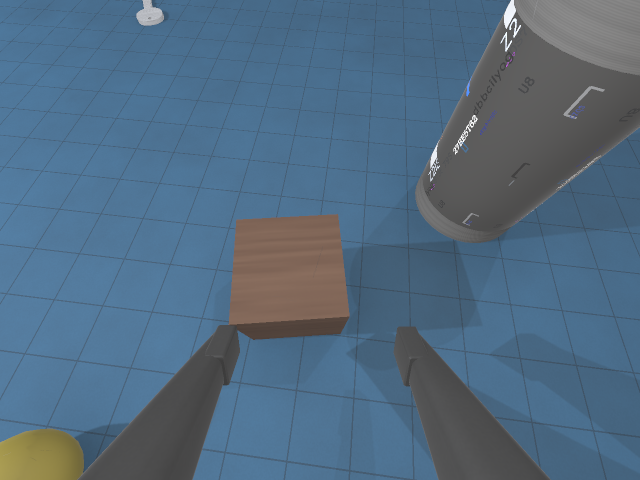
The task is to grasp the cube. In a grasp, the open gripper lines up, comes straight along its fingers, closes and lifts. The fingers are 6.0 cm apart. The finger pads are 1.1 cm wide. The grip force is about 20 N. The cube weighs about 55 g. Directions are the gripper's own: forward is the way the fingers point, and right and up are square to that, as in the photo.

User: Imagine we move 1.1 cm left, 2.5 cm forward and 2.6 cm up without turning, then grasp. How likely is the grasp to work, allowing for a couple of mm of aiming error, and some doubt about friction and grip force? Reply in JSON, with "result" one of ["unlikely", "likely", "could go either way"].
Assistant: {"result": "likely"}

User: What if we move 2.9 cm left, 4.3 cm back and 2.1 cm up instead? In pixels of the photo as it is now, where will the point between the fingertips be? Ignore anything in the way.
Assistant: (182, 407)
